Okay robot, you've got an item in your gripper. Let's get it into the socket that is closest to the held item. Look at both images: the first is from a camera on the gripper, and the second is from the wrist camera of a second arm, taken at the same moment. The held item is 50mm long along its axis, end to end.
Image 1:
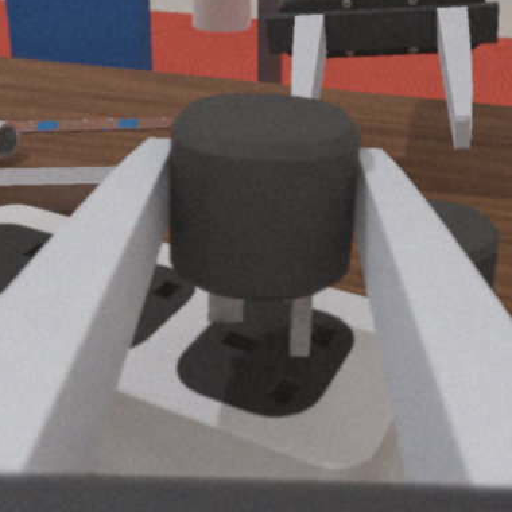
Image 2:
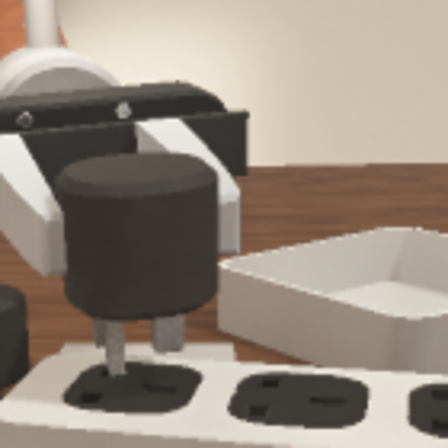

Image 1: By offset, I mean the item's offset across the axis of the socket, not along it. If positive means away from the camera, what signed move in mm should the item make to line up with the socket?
+0.9 mm

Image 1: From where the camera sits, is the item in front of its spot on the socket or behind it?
in front

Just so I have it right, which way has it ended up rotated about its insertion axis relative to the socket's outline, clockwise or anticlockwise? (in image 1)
Anticlockwise

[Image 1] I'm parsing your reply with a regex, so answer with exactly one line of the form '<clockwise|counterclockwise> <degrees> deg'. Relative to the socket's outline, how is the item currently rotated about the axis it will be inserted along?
counterclockwise 26.2 deg

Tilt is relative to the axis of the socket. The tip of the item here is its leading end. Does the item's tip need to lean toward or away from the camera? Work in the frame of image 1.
It needs to lean away from the camera.

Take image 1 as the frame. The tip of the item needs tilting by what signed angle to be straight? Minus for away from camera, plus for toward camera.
-2.5°

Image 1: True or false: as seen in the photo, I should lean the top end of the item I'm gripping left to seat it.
True

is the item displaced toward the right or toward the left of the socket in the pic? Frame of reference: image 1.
toward the left
